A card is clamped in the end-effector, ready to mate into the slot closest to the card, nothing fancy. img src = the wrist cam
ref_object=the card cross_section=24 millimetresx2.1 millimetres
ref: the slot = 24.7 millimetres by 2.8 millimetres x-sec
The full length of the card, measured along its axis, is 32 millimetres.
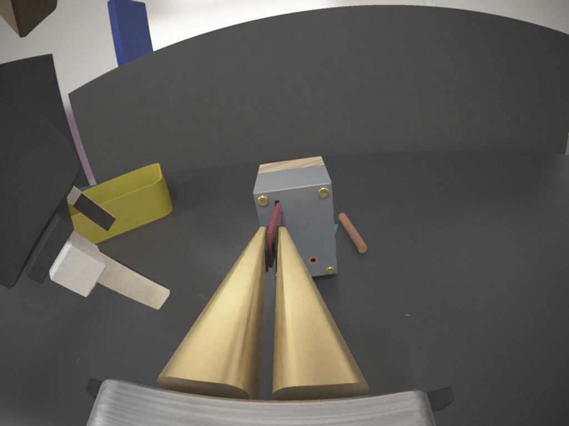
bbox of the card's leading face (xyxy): [277, 202, 281, 235]
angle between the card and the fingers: 8 deg
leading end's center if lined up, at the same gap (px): [279, 222]
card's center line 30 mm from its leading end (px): [270, 248]

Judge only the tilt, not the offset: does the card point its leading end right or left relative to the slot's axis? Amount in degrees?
right, 8 deg
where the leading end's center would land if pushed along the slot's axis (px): [279, 214]
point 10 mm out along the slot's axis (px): [279, 225]

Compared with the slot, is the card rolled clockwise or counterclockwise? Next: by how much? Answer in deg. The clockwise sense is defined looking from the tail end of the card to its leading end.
clockwise, 9 deg
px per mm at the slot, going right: 1.6
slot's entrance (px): [279, 217]
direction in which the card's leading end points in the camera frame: [0.14, -0.50, 0.86]
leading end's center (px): [279, 219]

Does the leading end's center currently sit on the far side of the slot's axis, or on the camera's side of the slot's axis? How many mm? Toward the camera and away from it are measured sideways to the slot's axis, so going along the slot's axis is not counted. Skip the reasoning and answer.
camera's side, 2.3 mm

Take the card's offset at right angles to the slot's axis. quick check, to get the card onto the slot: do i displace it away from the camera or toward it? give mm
away from the camera, 2.3 mm
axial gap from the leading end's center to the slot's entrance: 6.2 mm
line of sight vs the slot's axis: 30 deg
